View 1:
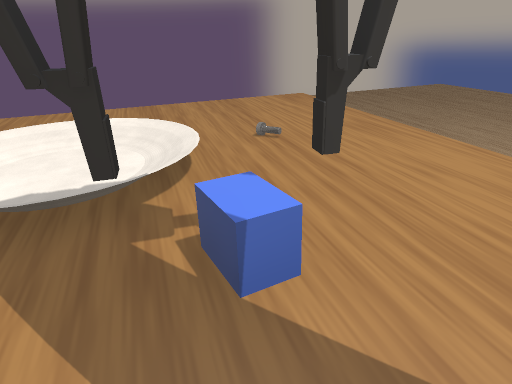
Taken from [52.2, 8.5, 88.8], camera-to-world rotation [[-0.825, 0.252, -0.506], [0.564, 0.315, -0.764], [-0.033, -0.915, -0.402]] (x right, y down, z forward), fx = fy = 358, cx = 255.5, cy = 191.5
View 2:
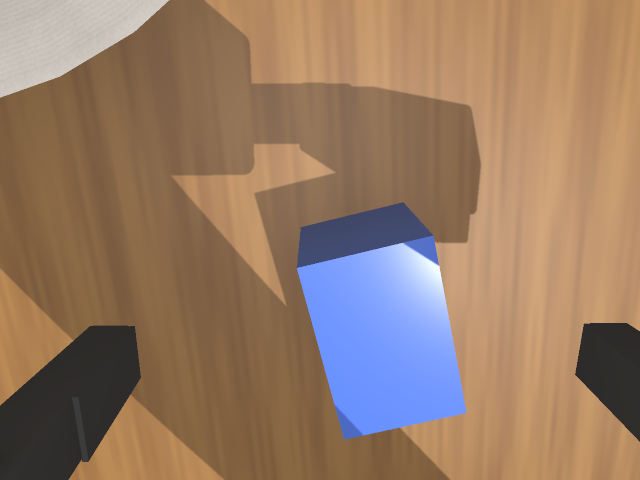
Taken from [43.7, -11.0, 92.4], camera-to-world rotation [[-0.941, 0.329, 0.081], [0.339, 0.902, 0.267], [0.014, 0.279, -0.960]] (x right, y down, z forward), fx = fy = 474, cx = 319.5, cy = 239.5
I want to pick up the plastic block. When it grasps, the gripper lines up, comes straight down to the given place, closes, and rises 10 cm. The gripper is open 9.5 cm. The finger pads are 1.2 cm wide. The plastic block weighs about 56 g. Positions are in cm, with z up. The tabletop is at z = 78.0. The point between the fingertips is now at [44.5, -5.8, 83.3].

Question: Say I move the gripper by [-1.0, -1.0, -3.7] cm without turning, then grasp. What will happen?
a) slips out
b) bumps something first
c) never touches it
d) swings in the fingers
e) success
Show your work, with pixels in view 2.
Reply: Open fingertips: [202, 244] and [536, 243]
Their height above the table: 1.6 cm
Way in: clear.
The fingers overlap it by 2.3 cm from their tips.
Width at the pads: 3.4 cm
Once gripped, the pads press on it about 5° from head-on.
Weight: about 56 g
Center of mass: [376, 311], 2.1 cm horizontally from the middle of where it's gripped
The pads can hold that.
Answer: e
